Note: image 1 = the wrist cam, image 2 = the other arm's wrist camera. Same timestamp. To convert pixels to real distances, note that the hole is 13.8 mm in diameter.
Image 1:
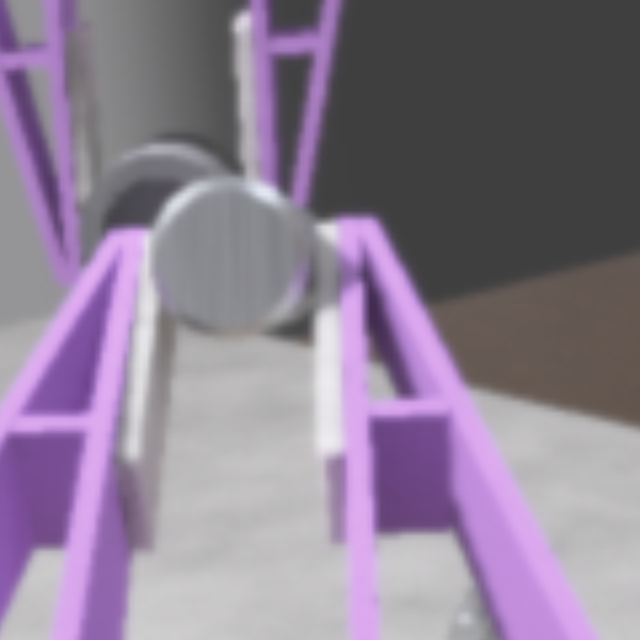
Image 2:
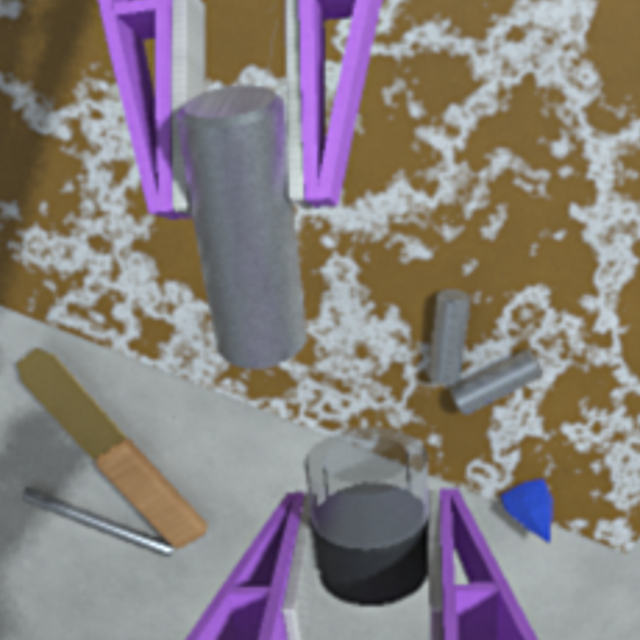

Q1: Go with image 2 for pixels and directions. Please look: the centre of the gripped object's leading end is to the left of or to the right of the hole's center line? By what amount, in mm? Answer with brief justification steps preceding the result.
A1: Tip at (262, 345), hole at (365, 459)
Gap along the axis ≈ 20.6 mm
Pushed straight in, it lands at (277, 461)
Its miss has a component of 88.1 px to the left
Scale that way ≈ 6.25 px/mm
Offset = 88.1 / 6.25 = 14.1 mm
=> left, 14.1 mm
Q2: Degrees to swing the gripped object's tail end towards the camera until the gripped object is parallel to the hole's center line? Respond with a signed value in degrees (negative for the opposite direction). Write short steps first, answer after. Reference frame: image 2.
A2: If it were straight, the gripped object would be seen about 65° from end-on
It's seen about 54° from end-on
Its tail end leans 65 - 54 = 11° nearer to the camera, so its tip points further from the camera
=> -11
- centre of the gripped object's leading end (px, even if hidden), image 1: (268, 261)
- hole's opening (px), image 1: (158, 235)
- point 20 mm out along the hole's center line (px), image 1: (135, 266)
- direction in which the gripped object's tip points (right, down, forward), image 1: [0.03, 0.05, 1.00]
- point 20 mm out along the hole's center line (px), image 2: (357, 345)
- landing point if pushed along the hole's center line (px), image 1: (278, 229)
